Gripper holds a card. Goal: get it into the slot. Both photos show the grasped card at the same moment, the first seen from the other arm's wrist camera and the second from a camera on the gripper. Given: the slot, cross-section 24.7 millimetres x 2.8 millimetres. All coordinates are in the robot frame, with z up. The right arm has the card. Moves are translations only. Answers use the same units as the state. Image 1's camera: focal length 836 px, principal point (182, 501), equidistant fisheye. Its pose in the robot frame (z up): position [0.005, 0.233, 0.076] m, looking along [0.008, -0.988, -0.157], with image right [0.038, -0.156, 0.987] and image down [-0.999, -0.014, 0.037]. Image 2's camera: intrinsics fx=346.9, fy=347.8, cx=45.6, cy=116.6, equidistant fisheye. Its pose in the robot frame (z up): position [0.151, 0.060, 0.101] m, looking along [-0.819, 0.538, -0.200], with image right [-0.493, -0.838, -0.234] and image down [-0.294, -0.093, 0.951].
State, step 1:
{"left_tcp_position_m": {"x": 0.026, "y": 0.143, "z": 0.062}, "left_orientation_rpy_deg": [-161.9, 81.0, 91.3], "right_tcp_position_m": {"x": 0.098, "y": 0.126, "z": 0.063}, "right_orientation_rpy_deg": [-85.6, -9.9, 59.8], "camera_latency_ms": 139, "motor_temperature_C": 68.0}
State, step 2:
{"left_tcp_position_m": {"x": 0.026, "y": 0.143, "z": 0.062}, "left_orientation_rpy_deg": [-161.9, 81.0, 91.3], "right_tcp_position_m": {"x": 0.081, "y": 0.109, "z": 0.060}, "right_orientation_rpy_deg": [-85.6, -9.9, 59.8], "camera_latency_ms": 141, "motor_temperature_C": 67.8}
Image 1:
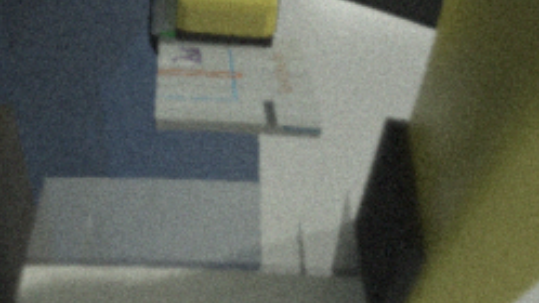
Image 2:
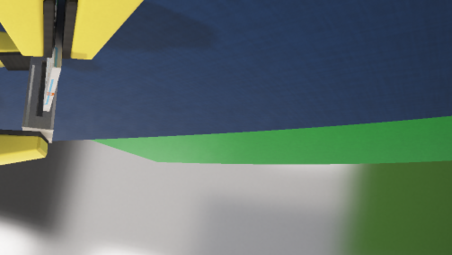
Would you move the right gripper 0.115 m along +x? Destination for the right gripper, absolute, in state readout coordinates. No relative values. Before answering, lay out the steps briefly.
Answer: Now at {"x": 0.081, "y": 0.109, "z": 0.060}
Move by {"x": 0.115, "y": 0.000, "z": 0.000}
x: 0.081 + 0.115 = 0.196
y: 0.109 + 0.000 = 0.109
z: 0.060 + 0.000 = 0.060
Final answer: {"x": 0.196, "y": 0.109, "z": 0.060}
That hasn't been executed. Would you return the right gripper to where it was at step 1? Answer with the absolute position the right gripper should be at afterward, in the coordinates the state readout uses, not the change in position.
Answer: {"x": 0.098, "y": 0.126, "z": 0.063}
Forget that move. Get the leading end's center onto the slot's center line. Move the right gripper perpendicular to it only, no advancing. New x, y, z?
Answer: {"x": 0.082, "y": 0.112, "z": 0.055}
